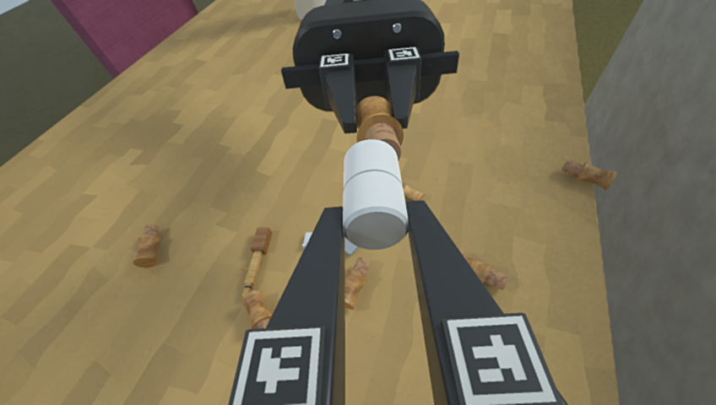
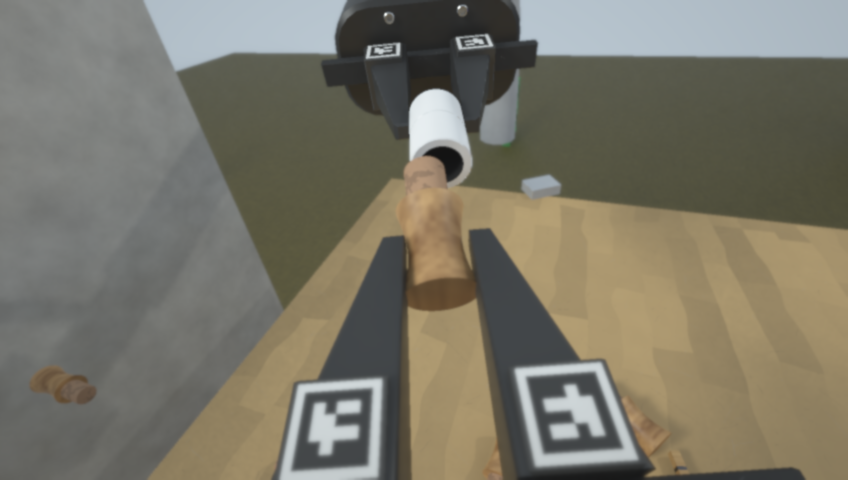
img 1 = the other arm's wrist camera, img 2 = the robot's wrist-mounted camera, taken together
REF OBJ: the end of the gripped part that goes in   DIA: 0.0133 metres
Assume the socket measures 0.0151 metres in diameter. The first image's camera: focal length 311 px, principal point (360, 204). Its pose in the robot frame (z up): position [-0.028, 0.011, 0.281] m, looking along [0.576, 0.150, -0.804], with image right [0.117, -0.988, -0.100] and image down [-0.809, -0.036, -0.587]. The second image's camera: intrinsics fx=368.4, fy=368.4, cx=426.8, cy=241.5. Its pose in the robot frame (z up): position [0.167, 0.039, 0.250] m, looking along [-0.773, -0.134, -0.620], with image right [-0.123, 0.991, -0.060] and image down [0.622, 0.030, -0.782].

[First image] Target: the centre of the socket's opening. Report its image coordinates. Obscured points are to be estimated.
(370, 161)
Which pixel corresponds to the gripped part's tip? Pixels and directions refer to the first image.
(385, 153)
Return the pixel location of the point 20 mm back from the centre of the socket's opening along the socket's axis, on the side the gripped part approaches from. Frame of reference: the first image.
(368, 133)
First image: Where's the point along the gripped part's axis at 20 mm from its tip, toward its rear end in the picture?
(379, 134)
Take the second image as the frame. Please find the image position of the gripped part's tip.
(423, 170)
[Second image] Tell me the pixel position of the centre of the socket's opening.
(441, 165)
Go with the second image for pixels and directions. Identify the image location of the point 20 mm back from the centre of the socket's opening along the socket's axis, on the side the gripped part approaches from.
(445, 205)
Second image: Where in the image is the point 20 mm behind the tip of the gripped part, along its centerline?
(431, 219)
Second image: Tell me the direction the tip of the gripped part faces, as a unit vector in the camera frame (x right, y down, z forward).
[-0.11, -0.84, 0.54]
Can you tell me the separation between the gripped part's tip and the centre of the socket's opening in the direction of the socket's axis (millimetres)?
3.0 mm
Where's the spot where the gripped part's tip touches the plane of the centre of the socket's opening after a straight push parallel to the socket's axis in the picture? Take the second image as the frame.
(423, 165)
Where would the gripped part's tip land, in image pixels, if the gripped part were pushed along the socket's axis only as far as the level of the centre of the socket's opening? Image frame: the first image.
(385, 158)
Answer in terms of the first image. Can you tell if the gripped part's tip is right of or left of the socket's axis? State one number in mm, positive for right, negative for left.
5.9
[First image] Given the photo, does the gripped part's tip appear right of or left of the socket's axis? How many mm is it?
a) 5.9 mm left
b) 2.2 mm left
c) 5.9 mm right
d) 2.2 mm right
c
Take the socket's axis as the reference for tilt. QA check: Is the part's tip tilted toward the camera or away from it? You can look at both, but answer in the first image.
The tip is tilted 11° toward the camera.
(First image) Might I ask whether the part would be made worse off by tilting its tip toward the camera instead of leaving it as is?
Yes
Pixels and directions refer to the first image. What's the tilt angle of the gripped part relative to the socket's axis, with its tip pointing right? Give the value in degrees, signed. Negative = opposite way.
4
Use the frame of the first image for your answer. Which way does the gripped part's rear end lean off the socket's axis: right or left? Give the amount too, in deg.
left, 4°
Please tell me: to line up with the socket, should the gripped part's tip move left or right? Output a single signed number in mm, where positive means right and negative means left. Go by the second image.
5.9
